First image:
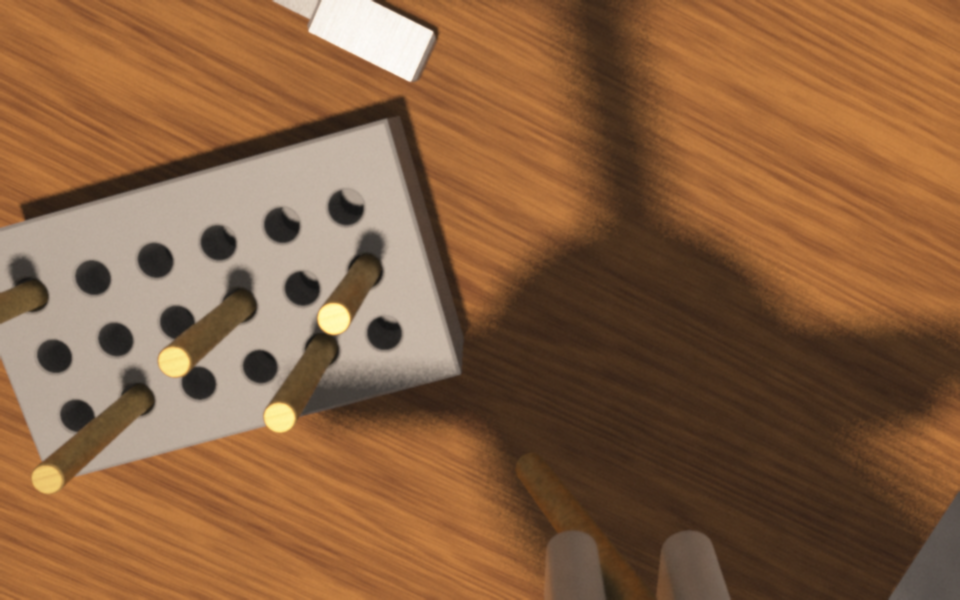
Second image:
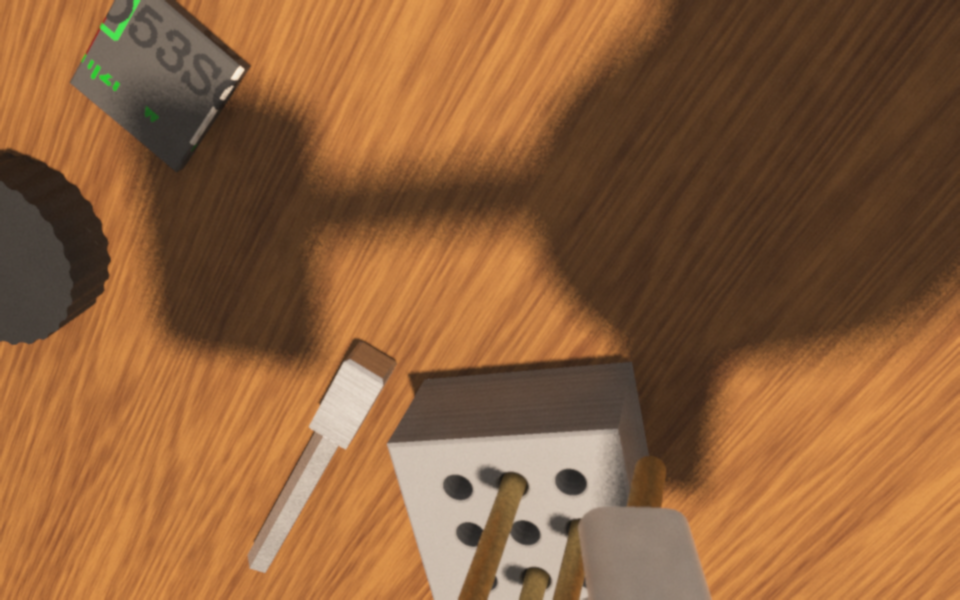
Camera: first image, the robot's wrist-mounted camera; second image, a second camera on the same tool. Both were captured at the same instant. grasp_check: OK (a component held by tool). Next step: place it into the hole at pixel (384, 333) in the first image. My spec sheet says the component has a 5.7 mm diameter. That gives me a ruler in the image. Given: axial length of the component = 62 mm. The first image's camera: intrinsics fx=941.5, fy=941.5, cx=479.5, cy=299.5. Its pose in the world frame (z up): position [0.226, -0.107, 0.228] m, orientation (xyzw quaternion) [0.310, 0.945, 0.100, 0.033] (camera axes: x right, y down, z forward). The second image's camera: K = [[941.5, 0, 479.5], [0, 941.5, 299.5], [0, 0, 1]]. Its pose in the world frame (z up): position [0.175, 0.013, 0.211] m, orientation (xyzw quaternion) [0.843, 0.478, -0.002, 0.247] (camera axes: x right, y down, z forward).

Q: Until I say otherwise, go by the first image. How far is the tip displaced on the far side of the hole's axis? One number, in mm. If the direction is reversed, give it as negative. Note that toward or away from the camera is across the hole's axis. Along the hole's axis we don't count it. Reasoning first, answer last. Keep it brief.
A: The first image: tip at [530, 467], hole at [384, 333]
The second image: tip at [650, 469], hole at [570, 483]
Let g be the gap along the axis, d the offset away from the first image's camera, and s the offset to the right in the first image
s ≈ 31.3 mm
In the first image it looks 12.8 mm out along the axis: 0.26 g + 0.92 d - 0.28 s = 12.8
In the second image it looks -6.4 mm out along the axis: 0.6 g - 0.02 d - 0.8 s = -6.4
Solving: g = 31.6 mm, d = 14.5 mm
=> 14.5

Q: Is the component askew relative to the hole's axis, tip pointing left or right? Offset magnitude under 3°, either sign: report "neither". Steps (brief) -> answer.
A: Tip at [530, 467]
30 mm back along its center line: [583, 537]
If it were straight, that would be at [540, 541]
The difference has a component of 43.1 px right
At about 6.48 px/mm, that's 43.1 / 6.48 = 6.7 mm
Its rear end leans asin(6.7 / 30) = 13° that way, so its tip points left
=> left
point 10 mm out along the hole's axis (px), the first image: [379, 345]
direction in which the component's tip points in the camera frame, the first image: [-0.22, -0.19, 0.96]
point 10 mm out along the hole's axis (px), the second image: [563, 509]
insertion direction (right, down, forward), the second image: [0.24, -0.41, 0.88]
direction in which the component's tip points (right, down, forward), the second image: [0.23, -0.20, 0.95]
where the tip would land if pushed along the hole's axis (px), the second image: [662, 384]
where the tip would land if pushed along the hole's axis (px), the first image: [522, 411]
